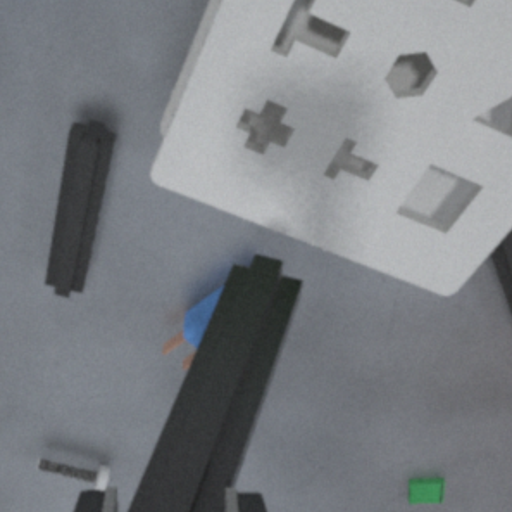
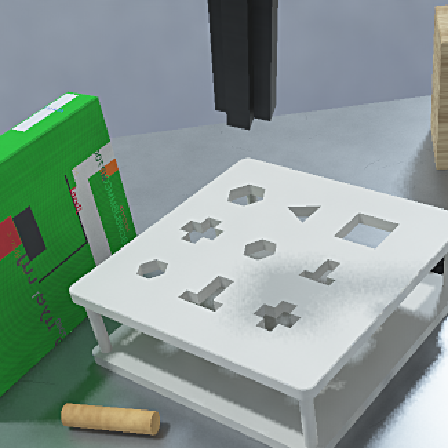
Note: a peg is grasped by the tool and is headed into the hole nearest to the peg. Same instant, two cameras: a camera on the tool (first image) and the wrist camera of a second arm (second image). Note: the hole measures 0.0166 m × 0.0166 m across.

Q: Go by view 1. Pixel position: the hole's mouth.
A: [265, 128]
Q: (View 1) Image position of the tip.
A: [268, 278]
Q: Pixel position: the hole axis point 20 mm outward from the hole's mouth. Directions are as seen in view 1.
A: [265, 160]
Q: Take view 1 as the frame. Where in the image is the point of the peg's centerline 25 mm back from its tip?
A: [235, 363]
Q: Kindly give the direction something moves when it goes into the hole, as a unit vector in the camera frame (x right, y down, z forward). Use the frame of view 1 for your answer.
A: [0.09, -0.69, 0.72]
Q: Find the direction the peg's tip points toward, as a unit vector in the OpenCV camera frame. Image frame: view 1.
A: [0.35, -0.78, 0.52]
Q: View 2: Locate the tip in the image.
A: [245, 110]
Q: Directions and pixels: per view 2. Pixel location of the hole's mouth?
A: [276, 315]
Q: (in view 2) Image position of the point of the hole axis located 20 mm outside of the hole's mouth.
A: [270, 269]
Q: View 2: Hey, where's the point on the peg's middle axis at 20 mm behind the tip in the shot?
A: [244, 50]
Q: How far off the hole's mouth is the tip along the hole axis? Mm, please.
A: 75.2 mm
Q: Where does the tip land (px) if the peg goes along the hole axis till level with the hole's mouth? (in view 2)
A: [275, 315]
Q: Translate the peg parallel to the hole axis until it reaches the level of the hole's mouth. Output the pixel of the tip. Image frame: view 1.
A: [266, 125]
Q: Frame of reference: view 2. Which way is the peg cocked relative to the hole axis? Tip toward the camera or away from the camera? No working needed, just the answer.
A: away
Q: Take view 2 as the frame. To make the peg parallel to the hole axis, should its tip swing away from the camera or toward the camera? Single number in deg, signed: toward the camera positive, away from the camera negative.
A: 19
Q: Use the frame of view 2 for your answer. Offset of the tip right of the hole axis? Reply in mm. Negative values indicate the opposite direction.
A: -0.6
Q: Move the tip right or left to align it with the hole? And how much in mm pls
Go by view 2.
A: 0.6 mm right
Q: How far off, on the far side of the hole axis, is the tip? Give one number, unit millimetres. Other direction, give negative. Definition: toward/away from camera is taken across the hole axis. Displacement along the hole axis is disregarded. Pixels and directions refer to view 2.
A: 0.6
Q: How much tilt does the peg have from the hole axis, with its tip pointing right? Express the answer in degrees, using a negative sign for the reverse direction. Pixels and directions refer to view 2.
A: -5
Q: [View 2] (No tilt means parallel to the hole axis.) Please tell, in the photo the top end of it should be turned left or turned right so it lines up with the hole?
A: left
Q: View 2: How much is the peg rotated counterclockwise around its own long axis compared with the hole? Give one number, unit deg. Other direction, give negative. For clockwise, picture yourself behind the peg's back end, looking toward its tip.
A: 21
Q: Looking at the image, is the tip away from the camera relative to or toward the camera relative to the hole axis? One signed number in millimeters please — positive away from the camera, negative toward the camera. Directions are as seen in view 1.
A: -0.7
